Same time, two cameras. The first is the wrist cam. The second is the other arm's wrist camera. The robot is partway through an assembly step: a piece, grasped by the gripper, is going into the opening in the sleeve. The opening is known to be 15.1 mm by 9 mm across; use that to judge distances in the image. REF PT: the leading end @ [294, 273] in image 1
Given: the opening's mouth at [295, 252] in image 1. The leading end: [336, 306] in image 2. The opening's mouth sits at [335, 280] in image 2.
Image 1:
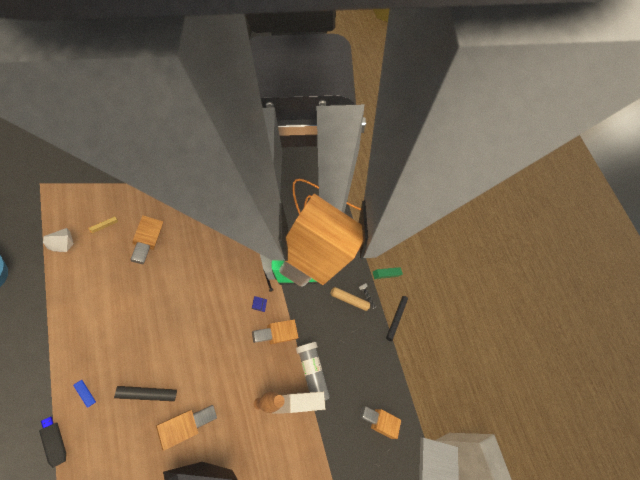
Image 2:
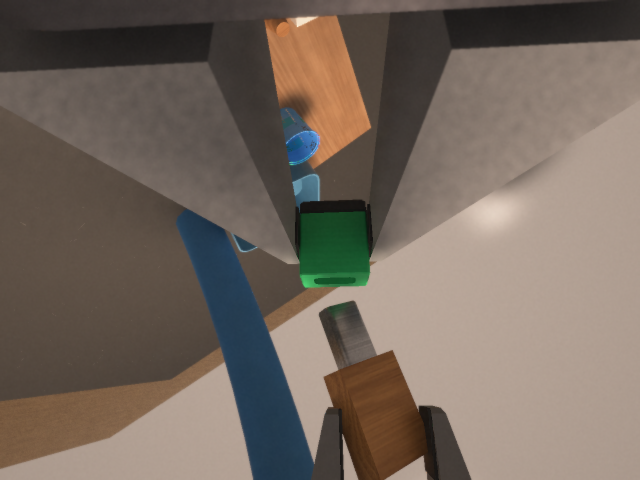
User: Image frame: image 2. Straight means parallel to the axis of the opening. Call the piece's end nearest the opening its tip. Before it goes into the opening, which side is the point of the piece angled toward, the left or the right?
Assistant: It's angled toward the left.

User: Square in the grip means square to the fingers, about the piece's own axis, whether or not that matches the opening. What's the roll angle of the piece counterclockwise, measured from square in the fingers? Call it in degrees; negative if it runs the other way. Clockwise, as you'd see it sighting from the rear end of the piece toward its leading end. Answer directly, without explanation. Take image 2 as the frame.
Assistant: -29.8

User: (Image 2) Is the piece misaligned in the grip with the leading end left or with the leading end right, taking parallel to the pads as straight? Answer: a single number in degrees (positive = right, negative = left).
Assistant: -19.1

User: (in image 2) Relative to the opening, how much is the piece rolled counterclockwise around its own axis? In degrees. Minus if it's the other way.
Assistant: -29.8

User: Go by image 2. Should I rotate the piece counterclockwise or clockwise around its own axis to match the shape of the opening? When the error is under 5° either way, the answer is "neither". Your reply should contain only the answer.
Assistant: counterclockwise

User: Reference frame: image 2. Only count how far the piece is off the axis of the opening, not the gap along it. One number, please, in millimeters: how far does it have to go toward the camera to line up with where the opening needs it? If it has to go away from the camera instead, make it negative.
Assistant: +13.5 mm

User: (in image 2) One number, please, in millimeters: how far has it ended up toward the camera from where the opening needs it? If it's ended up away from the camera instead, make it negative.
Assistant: -13.5 mm
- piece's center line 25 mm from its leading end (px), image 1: [308, 255]
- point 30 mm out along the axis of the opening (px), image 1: [289, 228]
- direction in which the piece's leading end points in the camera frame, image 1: [-0.31, 0.38, 0.87]
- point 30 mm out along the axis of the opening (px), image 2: [337, 368]
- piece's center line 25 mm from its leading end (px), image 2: [361, 370]
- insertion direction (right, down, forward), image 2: [-0.01, -0.93, 0.37]
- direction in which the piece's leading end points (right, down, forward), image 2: [-0.34, -0.87, 0.36]
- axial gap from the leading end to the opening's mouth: 6.8 mm
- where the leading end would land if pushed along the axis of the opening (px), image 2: [336, 289]
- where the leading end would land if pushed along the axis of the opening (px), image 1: [295, 277]

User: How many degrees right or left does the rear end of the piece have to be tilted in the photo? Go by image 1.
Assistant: 18.6° left.

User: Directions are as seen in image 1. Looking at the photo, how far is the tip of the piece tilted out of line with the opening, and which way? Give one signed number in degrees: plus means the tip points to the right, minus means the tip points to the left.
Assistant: -18.6°
